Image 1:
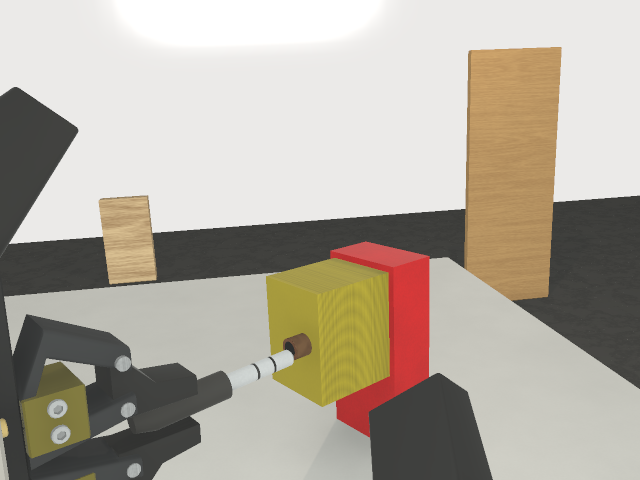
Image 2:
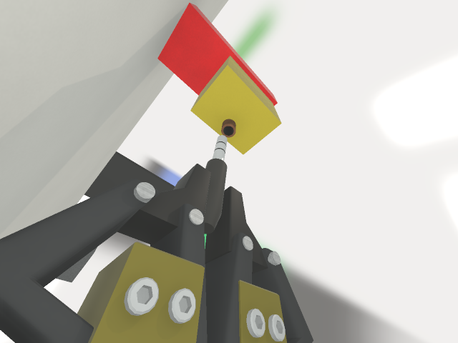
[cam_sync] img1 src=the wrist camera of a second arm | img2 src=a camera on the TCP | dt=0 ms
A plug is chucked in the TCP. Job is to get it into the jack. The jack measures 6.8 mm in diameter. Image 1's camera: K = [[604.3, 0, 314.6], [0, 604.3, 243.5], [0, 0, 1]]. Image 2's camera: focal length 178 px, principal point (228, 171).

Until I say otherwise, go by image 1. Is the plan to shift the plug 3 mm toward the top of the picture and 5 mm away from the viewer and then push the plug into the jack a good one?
Yes. It's already straight, so go ahead.
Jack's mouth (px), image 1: (289, 349)
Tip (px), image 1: (290, 356)
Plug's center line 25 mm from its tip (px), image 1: (236, 379)
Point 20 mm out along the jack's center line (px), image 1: (248, 365)
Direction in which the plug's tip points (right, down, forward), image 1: [0.77, -0.22, 0.60]
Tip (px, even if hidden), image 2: (222, 139)
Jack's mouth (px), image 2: (228, 130)
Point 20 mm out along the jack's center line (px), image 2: (227, 147)
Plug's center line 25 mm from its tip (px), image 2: (217, 161)
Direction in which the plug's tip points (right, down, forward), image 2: [0.07, -0.61, 0.79]
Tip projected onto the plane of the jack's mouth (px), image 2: (222, 136)
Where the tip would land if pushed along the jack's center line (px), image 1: (297, 353)
